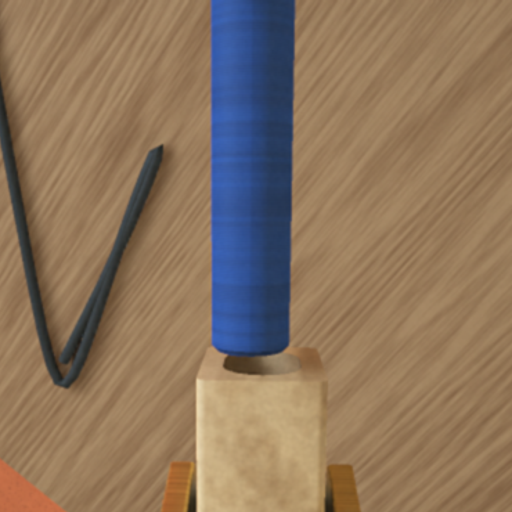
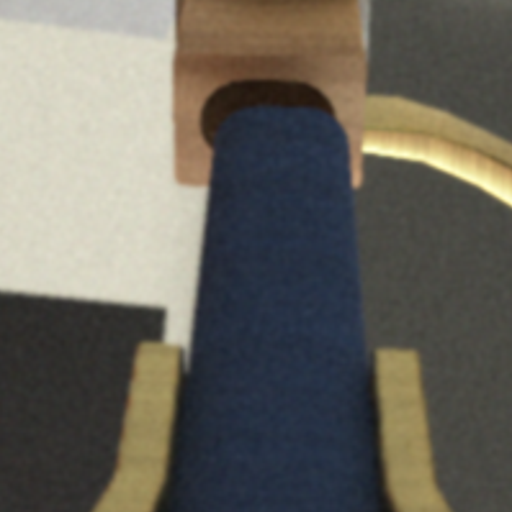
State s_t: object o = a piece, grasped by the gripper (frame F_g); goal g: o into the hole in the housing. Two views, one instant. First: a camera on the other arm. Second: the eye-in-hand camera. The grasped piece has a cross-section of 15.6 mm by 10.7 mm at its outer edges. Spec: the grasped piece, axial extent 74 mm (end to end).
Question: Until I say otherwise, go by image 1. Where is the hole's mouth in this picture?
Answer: (262,362)
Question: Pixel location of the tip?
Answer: (250,346)
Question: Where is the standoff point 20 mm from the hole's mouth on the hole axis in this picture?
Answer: (263,221)
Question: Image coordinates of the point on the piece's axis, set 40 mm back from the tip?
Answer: (253,46)
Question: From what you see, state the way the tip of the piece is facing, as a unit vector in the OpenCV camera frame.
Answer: [0.00, 0.98, 0.18]
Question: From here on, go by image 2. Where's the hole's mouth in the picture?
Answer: (268,123)
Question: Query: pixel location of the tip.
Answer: (281,145)
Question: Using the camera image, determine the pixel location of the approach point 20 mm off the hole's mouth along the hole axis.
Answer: (264,207)
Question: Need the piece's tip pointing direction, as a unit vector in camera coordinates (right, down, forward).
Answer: [0.06, -0.44, 0.90]
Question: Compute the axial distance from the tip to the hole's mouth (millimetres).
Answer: 3 mm
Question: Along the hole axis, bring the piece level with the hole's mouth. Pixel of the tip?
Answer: (281,135)
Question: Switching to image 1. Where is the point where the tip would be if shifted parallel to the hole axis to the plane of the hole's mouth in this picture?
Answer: (250,364)
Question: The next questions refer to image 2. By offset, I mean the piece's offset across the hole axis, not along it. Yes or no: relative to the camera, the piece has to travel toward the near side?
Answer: Yes
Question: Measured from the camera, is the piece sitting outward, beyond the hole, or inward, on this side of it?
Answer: Outward
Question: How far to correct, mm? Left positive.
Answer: 2 mm
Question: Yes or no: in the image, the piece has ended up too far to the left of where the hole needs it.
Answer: No
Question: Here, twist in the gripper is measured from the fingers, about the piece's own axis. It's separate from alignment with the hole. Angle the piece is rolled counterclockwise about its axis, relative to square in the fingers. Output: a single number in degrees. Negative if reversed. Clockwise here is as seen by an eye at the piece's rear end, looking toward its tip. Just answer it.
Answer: 0
